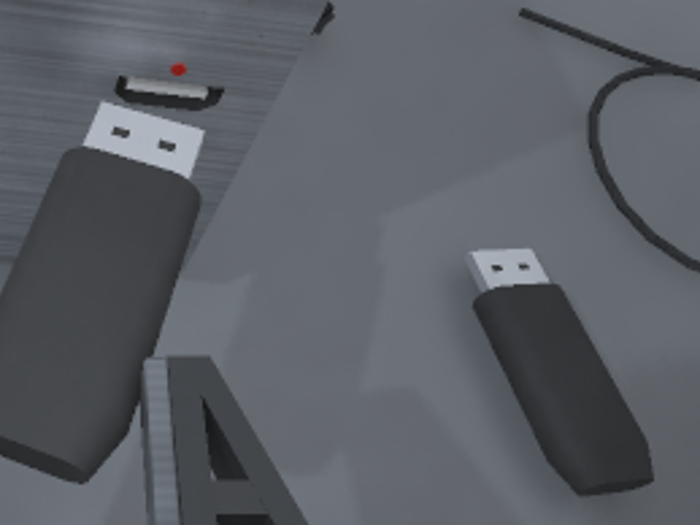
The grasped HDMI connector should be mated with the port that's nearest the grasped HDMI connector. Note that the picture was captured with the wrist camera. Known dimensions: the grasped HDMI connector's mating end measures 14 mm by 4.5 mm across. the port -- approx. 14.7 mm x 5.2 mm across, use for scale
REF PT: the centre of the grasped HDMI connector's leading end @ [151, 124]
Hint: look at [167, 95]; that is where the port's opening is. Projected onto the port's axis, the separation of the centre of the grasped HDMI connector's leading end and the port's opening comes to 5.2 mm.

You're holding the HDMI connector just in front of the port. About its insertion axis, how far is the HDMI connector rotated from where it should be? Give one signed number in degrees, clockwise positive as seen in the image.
-10°
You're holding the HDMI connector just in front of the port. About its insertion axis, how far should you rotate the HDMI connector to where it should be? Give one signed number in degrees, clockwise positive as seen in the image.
+10°
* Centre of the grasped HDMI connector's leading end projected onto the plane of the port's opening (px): [149, 95]
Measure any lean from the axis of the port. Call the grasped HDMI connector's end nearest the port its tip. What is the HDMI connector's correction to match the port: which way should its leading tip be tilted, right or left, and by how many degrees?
Left, 21 degrees
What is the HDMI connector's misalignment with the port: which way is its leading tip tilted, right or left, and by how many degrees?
Right, 21 degrees
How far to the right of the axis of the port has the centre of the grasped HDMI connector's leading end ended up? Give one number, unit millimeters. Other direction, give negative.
-2.5
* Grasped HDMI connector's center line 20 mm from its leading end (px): [104, 249]
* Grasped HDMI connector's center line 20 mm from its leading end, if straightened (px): [163, 254]
